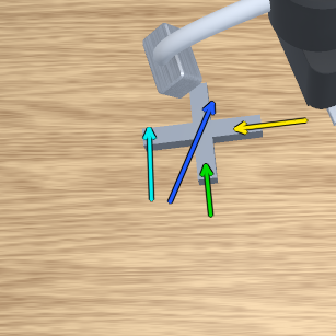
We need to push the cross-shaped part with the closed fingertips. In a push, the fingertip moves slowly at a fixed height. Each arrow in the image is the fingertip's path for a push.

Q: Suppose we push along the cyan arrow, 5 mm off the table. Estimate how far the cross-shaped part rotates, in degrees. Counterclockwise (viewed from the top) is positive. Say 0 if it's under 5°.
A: -25
